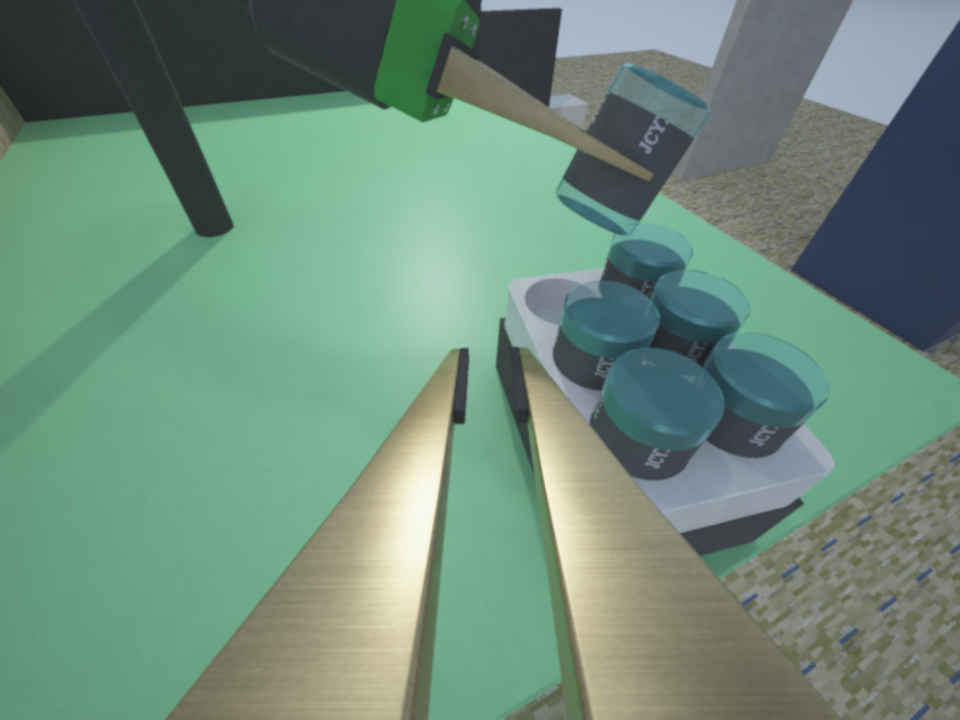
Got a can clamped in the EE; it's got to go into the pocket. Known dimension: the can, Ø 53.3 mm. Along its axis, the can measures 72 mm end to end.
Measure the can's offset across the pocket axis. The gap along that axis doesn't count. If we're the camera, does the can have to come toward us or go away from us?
toward us
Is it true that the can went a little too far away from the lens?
Yes
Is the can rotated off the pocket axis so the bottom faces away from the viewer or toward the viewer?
toward
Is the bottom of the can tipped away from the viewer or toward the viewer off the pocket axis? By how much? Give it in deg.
17° toward
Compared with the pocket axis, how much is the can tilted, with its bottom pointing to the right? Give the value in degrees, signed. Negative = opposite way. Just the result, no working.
-18
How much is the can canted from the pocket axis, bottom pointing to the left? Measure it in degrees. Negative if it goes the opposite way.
18
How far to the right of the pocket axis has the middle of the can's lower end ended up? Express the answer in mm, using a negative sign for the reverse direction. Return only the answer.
6.6
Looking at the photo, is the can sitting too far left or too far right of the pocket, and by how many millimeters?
Too far right, 6.6 mm
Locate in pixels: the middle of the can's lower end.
[591, 214]
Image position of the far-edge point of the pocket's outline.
[567, 279]
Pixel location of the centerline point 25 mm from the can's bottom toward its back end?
[615, 174]
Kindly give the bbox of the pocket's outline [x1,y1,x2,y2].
[524, 278, 599, 325]
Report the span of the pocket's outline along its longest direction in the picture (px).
75
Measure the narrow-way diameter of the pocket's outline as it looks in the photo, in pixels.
46
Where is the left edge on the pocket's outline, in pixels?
[525, 293]
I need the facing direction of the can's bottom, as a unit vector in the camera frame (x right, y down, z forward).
[-0.41, 0.75, 0.53]
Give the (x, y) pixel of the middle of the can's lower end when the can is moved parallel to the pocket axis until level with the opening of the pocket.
[571, 300]
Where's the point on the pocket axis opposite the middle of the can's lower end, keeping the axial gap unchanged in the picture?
[580, 214]
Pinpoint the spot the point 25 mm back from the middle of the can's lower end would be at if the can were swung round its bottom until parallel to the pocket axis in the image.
[601, 173]
